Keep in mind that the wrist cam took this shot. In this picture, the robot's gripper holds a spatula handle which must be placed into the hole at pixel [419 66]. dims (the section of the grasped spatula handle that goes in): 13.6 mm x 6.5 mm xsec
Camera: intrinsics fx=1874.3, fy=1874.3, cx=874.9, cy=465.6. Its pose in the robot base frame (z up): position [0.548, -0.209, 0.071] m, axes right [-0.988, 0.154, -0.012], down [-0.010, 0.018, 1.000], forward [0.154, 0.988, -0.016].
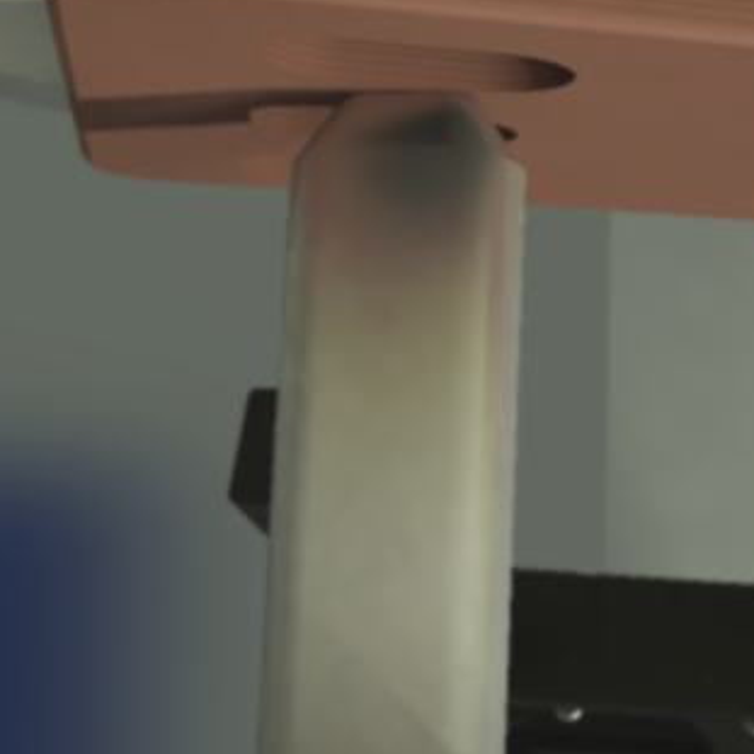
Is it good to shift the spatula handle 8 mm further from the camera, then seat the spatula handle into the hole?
No. That move goes the wrong way. Tilt the spatula handle's back end 9 deg further from the camera, pivoting on its leading end. Roll it 21 deg clockwise, as seen from its back end. Shift the spatula handle 8 mm nearer to the camera. Then push it straight in.

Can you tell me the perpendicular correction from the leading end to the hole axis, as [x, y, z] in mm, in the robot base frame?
[-3.6, -7.6, 0.0]

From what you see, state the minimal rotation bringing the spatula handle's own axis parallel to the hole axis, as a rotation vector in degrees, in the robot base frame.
[-9, 2, 0]

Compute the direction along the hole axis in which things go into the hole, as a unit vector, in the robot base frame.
[0.00, 0.00, -1.00]

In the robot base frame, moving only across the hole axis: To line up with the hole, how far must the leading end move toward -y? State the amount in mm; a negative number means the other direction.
8

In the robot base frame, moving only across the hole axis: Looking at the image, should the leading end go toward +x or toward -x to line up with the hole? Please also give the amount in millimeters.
-x, 4 mm
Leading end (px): (412,105)
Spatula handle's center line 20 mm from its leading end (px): (396,434)
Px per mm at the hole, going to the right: 18.7
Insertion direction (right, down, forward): [0.01, -1.00, 0.02]
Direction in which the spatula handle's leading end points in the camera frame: [0.00, -0.98, 0.18]
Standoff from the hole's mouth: 0 mm
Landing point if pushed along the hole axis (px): (412,97)
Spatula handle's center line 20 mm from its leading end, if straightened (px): (406,441)
